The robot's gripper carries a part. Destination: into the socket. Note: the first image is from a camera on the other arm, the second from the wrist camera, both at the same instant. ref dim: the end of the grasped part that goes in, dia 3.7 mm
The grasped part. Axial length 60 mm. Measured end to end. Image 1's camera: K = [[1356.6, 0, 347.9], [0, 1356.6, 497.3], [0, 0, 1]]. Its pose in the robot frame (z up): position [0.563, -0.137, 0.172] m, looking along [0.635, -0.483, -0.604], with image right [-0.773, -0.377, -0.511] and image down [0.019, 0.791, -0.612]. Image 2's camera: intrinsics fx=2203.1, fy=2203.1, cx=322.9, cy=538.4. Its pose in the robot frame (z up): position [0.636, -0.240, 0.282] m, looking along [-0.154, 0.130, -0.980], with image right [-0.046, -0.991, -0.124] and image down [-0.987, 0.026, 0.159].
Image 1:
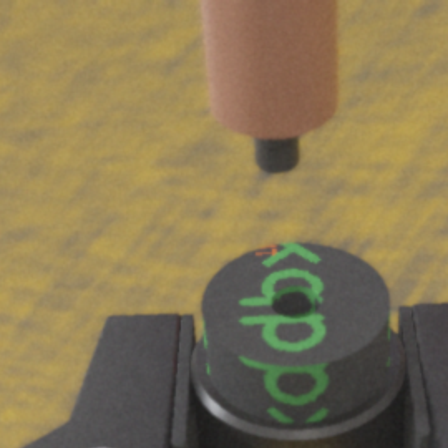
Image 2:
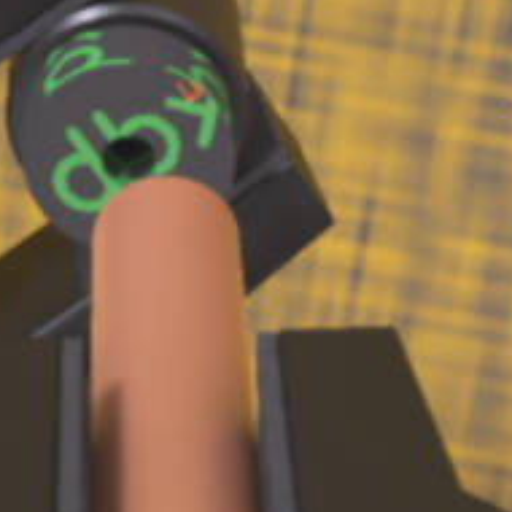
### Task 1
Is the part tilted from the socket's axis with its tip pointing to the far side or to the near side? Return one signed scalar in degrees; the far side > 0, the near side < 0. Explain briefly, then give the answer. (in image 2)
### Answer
If it were straight, the part would be seen about 29° from end-on
It's seen about 29° from end-on
Its tail end leans 29 - 29 = 0°
So: 0
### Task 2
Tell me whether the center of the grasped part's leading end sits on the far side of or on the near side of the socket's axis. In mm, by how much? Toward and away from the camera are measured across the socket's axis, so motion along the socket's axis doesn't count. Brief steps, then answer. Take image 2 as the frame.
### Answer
Image 2: tip at [164, 202], socket at [129, 160]
Image 1: tip at [277, 161], socket at [295, 301]
Let g be the gap along the axis, d the offset away from image 2's camera, and s the offset to the right in image 2
s ≈ 2.5 mm
In image 2 it looks 2.9 mm out along the axis: 0.47 g + 0.88 d - 0.01 s = 2.9
In image 1 it looks 11.2 mm out along the axis: 0.76 g - 0.35 d + 0.54 s = 11.2
Solving: g = 11.6 mm, d = -2.9 mm
So: 2.9 mm to the near side
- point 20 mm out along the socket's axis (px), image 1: [287, 93]
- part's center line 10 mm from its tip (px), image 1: [271, 48]
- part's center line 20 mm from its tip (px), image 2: [170, 355]
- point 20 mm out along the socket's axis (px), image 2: [130, 298]
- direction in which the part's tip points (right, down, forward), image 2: [-0.08, -0.61, 0.79]
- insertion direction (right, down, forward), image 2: [-0.08, -0.61, 0.79]
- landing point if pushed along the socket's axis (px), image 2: [161, 126]
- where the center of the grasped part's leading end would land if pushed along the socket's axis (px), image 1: [283, 274]
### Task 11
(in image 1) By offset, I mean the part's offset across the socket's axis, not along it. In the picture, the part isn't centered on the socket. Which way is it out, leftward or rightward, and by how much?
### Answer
Leftward, 1.0 mm
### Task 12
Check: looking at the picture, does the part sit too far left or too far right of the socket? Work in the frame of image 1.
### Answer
Too far left
